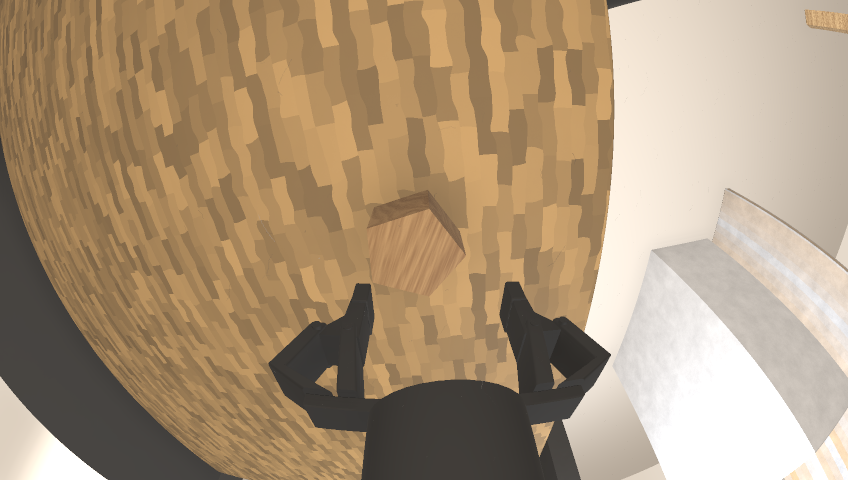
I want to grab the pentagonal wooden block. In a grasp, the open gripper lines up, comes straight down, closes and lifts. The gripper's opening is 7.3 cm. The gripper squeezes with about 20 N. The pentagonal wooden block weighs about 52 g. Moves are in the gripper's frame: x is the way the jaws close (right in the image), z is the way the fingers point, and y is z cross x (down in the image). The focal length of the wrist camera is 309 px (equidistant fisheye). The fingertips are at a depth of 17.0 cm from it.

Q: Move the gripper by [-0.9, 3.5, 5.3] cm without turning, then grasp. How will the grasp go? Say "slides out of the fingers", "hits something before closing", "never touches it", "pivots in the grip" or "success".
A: never touches it

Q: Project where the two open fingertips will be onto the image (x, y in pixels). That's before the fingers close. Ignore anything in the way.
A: [373, 292] and [468, 292]
